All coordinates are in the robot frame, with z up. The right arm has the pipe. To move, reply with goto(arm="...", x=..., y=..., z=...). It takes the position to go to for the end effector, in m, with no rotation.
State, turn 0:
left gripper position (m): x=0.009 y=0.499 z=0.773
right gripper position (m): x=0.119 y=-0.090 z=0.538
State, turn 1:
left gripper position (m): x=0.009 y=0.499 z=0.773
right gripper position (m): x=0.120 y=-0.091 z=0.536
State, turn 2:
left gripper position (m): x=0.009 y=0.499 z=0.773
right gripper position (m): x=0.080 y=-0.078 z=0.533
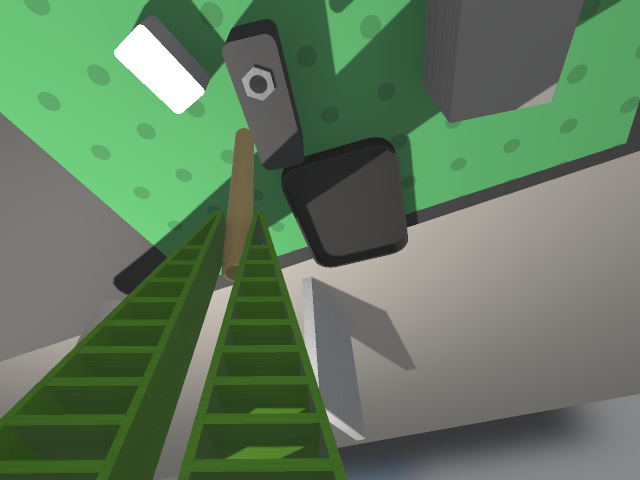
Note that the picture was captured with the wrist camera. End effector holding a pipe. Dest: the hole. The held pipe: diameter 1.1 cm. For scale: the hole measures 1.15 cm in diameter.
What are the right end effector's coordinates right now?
x=0.080 y=-0.078 z=0.533
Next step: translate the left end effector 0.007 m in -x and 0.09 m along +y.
goto(arm="left", x=0.002, y=0.589, z=0.773)
